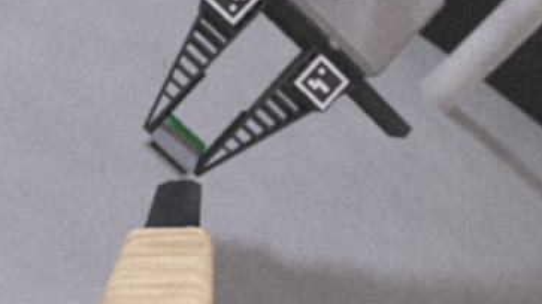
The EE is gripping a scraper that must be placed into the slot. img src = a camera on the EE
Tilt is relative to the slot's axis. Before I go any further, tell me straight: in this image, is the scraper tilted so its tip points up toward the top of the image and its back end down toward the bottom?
Yes

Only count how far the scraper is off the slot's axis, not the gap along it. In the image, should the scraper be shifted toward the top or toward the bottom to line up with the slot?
Toward the top

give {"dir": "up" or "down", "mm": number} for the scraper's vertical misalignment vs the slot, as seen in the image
{"dir": "down", "mm": 8}

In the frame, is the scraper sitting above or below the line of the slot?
Below

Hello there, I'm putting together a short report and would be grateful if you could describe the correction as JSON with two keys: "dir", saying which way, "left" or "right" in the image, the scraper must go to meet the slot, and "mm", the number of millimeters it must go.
{"dir": "left", "mm": 4}

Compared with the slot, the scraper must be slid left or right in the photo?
Left

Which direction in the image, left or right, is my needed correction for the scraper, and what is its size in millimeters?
Left, 4 mm

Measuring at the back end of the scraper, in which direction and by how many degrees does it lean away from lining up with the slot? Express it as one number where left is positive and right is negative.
-2°

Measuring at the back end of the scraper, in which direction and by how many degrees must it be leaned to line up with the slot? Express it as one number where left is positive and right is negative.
+2°

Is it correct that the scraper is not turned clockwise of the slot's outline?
Yes

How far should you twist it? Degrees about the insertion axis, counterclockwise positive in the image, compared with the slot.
-44
